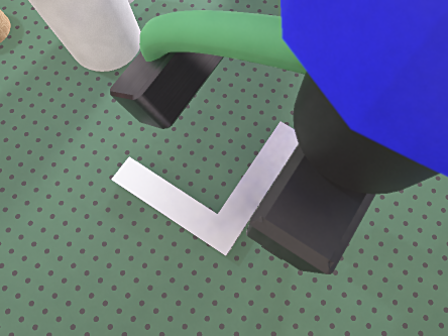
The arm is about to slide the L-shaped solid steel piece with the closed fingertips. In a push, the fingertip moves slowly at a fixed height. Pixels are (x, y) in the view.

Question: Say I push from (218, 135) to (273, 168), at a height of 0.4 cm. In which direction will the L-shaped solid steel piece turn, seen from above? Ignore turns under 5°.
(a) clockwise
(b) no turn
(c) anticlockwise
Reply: a
